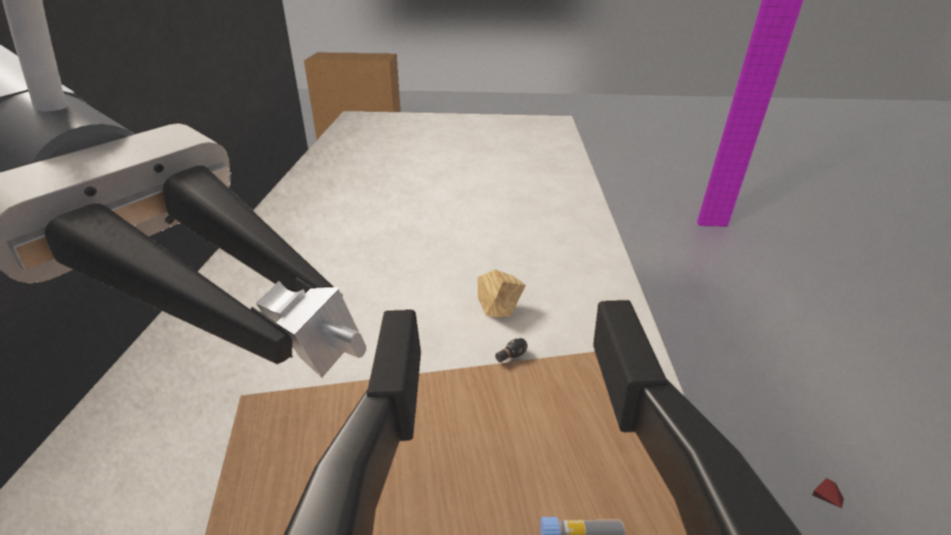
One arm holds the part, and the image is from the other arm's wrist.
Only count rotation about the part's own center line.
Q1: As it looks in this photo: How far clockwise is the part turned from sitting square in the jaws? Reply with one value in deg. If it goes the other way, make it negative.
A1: -13
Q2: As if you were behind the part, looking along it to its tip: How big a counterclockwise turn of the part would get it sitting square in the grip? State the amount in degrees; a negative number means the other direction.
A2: 13
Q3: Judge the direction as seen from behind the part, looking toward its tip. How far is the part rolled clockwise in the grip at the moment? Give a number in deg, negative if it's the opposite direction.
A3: 13
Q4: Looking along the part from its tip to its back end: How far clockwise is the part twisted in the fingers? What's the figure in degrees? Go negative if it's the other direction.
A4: -13
